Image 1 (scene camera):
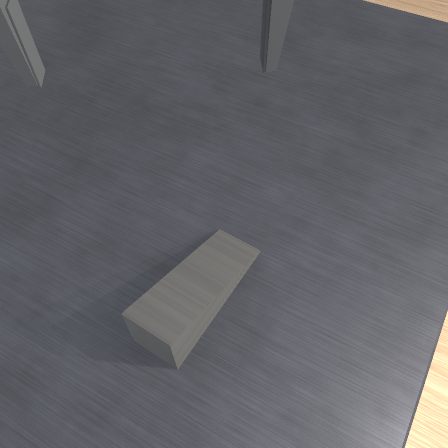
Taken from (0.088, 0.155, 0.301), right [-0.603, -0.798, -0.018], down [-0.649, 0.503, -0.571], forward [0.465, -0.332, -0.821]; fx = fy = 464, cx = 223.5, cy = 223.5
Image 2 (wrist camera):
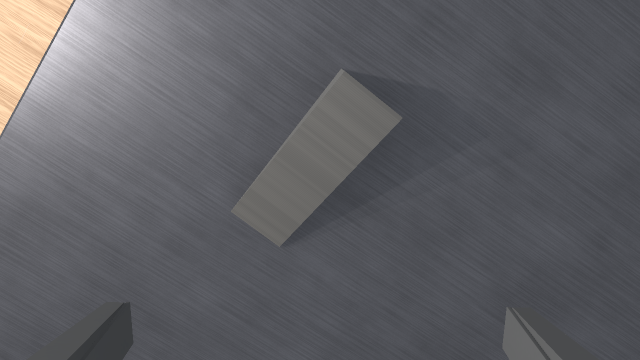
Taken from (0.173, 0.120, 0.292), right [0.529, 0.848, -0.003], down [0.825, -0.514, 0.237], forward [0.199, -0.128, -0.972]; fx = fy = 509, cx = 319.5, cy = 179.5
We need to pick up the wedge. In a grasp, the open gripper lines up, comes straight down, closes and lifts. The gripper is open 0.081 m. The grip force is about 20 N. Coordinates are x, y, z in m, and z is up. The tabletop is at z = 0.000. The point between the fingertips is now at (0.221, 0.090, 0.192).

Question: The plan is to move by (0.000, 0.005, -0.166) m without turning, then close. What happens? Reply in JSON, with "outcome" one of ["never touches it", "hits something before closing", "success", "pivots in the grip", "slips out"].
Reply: {"outcome": "slips out"}
